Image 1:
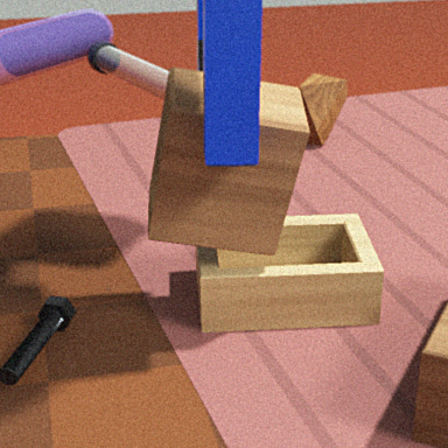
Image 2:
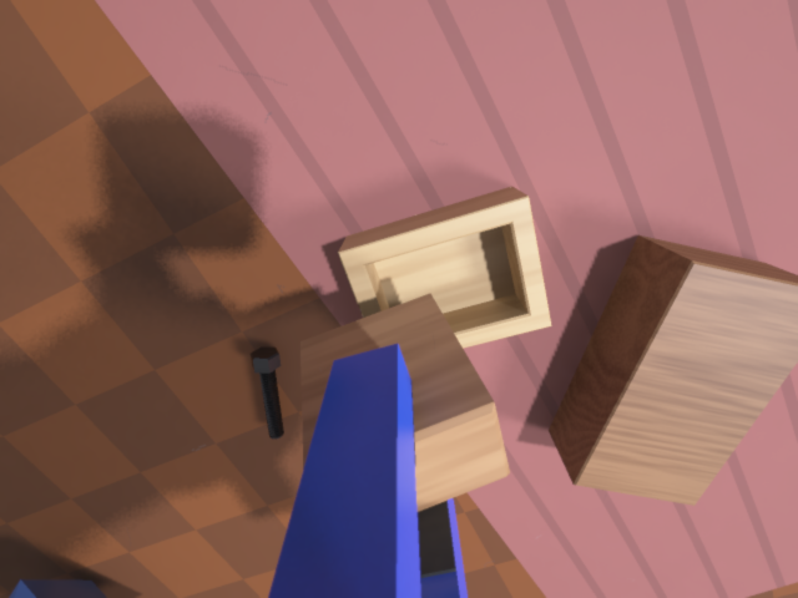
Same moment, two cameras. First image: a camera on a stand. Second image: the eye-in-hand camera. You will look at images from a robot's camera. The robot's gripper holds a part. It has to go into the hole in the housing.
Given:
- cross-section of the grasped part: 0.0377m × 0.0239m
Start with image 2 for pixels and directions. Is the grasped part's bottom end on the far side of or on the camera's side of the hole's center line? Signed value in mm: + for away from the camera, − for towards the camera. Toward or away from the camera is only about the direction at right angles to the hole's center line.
12.4
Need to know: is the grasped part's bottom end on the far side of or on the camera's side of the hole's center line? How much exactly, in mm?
far side, 12.4 mm
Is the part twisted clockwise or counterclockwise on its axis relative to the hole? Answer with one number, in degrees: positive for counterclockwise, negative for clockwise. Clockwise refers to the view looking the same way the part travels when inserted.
0
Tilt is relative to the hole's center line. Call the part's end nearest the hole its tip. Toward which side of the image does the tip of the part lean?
Left
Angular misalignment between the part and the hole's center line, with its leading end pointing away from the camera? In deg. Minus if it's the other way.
-8
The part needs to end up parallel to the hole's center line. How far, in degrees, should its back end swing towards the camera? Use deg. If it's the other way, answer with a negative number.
8
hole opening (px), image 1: (284,243)
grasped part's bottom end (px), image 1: (209,226)
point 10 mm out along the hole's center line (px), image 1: (285,214)
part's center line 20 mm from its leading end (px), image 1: (222,170)
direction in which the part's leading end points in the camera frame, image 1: [-0.22, 0.74, 0.64]
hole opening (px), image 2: (448,290)
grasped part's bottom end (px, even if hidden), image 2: (378,346)
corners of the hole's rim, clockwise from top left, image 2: (364,266), (510,223), (528,314), (394,349)
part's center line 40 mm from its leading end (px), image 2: (412,462)
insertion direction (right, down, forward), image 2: [0.02, -0.40, 0.92]
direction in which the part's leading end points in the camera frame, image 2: [-0.22, -0.50, 0.84]
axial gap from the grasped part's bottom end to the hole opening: 9.9 mm
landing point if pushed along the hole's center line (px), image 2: (380,330)
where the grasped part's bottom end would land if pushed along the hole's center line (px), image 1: (210,255)
